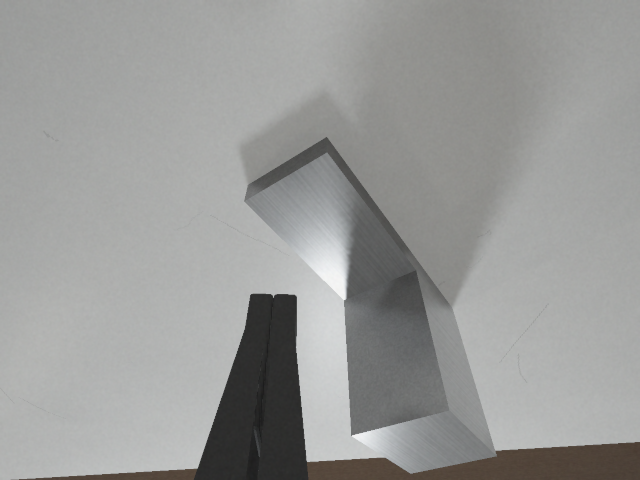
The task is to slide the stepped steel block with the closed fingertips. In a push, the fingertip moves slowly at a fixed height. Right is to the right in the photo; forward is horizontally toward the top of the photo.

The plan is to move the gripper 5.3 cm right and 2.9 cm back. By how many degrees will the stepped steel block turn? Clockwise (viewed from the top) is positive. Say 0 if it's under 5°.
21

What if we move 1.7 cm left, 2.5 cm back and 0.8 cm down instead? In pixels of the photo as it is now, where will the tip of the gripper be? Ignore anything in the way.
[233, 336]
